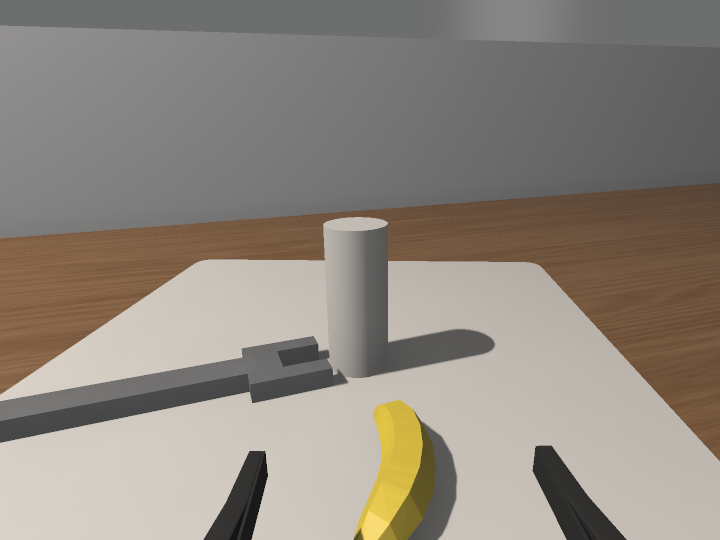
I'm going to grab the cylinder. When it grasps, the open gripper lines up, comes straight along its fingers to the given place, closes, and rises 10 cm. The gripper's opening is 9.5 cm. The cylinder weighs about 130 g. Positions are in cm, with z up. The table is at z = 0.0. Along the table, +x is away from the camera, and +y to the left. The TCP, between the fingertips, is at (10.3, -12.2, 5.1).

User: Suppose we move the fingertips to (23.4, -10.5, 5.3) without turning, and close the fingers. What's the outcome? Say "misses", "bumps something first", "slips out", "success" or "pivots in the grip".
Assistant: misses
